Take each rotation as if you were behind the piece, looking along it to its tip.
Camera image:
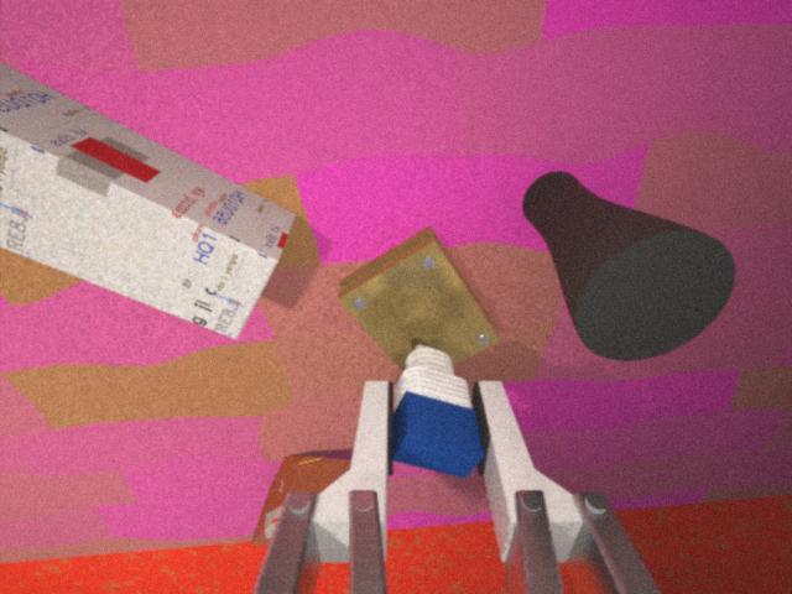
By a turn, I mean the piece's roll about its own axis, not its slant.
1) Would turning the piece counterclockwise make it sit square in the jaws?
yes
